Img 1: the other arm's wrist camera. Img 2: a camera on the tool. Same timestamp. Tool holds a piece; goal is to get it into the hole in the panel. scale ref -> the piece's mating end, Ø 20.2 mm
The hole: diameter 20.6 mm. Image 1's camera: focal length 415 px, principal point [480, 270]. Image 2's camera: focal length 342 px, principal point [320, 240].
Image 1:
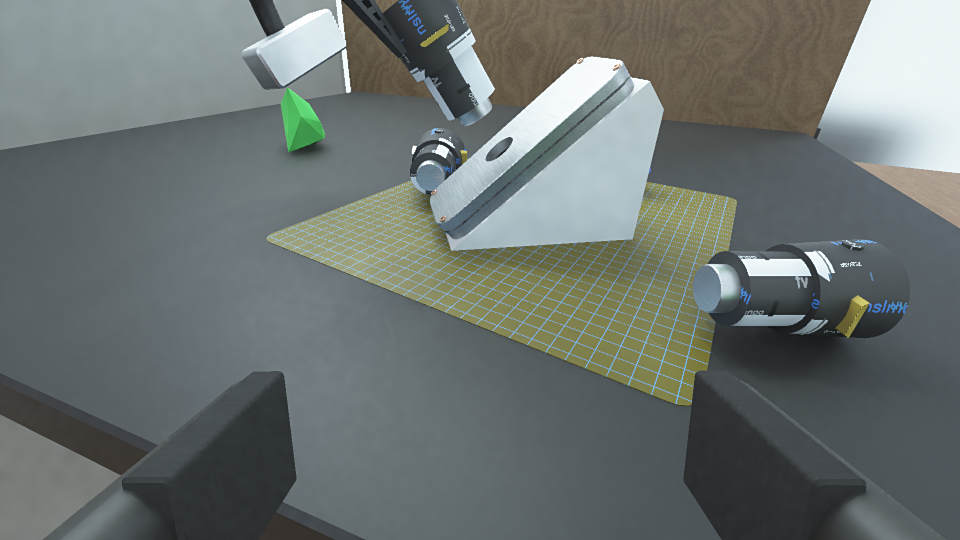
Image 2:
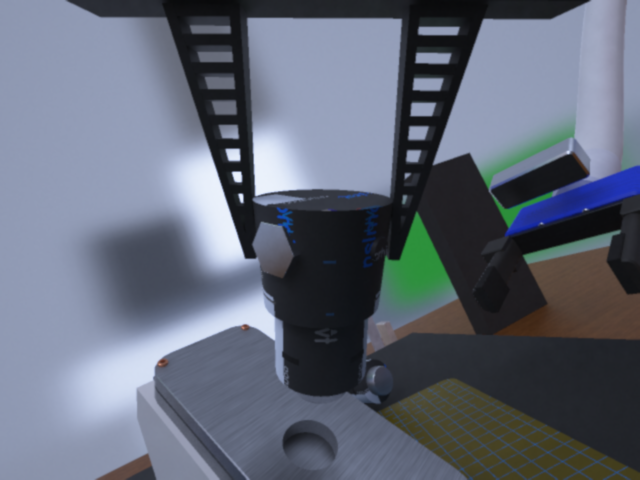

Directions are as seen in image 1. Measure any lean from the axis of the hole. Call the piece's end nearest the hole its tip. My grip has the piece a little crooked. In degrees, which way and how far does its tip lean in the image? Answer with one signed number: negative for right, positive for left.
8°
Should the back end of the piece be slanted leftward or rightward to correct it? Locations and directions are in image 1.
It should be slanted leftward.
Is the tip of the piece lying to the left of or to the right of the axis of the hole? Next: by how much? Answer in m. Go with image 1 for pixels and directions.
0.0021 m right
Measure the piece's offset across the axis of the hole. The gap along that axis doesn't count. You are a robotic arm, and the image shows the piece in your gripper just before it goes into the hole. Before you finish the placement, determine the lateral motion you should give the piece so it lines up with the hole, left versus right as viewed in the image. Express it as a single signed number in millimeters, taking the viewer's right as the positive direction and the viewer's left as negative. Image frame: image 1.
-2.1 mm
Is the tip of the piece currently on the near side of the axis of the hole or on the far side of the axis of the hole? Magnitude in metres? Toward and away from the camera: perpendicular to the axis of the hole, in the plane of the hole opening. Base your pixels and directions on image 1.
0.0026 m to the near side
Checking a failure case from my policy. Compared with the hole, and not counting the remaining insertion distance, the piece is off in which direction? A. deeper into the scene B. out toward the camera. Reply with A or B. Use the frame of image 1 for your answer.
B
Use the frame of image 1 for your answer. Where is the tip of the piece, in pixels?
[477, 116]
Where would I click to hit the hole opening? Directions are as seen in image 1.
[498, 149]
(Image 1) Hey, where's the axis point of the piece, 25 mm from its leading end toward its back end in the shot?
[453, 75]
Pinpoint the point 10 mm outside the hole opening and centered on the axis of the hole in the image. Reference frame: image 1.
[488, 136]
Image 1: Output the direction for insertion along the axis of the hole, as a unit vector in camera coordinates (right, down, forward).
[0.62, 0.60, 0.50]
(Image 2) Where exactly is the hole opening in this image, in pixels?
[310, 443]
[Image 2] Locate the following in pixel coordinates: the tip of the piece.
[320, 384]
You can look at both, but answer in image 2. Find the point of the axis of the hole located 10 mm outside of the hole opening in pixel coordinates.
[314, 422]
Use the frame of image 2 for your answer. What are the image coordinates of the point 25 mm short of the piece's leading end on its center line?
[321, 320]
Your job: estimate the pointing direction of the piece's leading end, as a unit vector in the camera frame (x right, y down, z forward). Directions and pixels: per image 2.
[-0.01, 0.96, 0.27]
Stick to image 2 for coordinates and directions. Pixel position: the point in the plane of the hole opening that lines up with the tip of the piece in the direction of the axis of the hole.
[311, 435]
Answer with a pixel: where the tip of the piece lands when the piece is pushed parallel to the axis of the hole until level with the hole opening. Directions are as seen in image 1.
[502, 148]
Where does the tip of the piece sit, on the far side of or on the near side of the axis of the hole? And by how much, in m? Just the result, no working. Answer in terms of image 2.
0.0033 m to the far side
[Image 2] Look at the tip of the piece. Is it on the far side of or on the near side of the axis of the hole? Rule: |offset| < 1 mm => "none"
Far side
